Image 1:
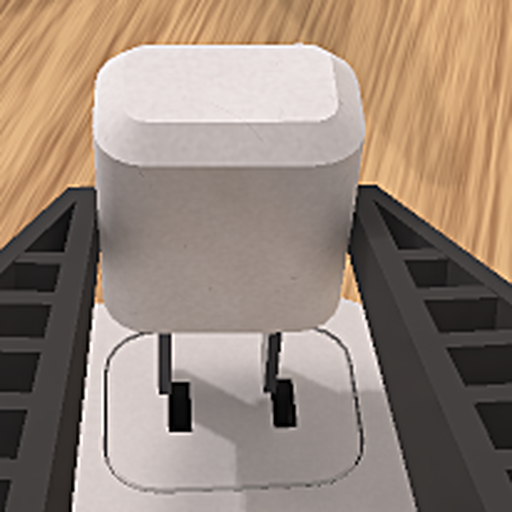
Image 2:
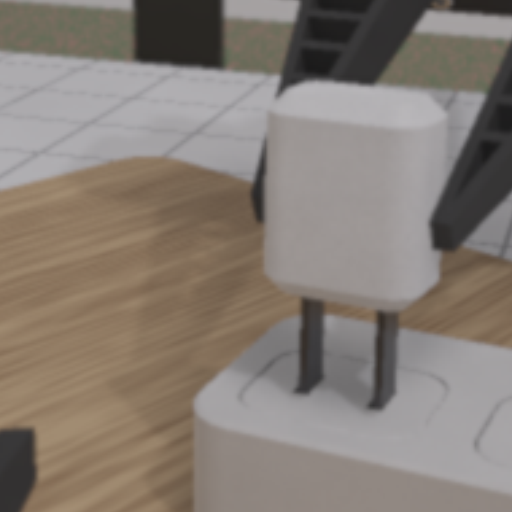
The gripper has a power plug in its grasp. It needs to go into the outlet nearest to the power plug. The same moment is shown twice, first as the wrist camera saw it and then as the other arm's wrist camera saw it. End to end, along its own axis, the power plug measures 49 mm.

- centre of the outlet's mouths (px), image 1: (231,405)
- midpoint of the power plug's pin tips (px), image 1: (216,374)
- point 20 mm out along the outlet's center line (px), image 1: (234,300)
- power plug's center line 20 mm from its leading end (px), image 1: (221,273)
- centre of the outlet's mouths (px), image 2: (344,391)
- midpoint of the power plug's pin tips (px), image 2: (346,393)
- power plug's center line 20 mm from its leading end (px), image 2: (351,274)
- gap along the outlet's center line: 1.7 mm
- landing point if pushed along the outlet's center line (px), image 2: (346,403)
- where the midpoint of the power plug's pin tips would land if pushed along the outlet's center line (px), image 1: (216,382)

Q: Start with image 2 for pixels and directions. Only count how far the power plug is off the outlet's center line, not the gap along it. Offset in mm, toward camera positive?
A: 4.0 mm

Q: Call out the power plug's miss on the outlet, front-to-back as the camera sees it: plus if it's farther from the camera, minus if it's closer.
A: -4.0 mm

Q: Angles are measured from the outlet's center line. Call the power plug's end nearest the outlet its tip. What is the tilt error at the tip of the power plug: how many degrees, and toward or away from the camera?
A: 3° toward the camera

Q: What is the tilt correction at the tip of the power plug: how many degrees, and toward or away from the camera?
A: 3° away from the camera

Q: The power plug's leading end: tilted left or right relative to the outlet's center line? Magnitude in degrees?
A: 0°

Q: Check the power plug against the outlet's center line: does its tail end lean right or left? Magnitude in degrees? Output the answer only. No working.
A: 0°

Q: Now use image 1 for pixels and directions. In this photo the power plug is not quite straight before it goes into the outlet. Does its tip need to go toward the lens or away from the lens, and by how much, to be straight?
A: Toward the lens, 3°
